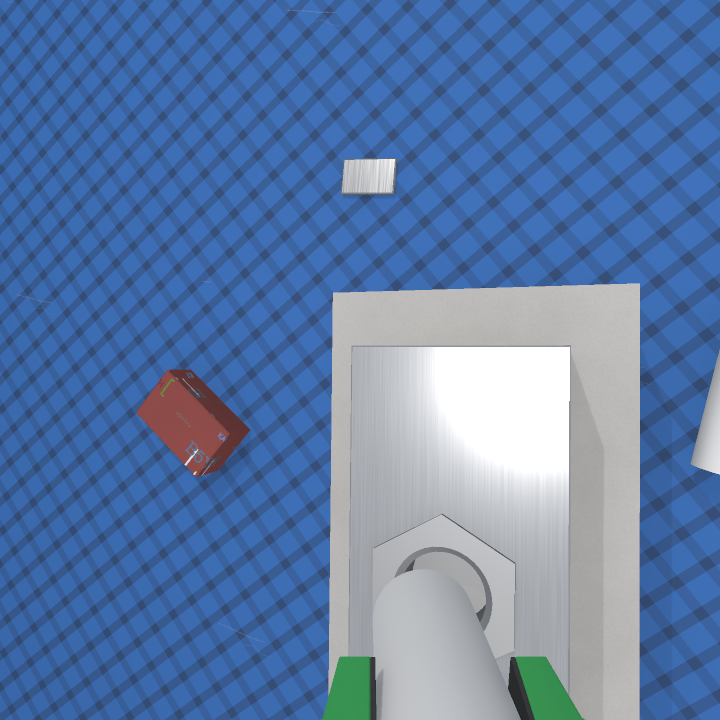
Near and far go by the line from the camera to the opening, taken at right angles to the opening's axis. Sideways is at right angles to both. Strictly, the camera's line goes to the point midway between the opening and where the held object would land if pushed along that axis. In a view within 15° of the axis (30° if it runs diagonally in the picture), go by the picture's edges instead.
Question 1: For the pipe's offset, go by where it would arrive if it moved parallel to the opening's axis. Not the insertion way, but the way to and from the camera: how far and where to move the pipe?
9 mm farther from the camera
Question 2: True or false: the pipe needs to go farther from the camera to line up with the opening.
True
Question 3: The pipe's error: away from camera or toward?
Toward the camera.
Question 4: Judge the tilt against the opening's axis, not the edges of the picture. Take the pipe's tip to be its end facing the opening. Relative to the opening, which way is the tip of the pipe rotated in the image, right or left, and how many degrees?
Left, 17 degrees
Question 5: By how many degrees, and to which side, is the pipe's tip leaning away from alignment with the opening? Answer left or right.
17 degrees, left
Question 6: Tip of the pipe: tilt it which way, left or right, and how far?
17° to the right
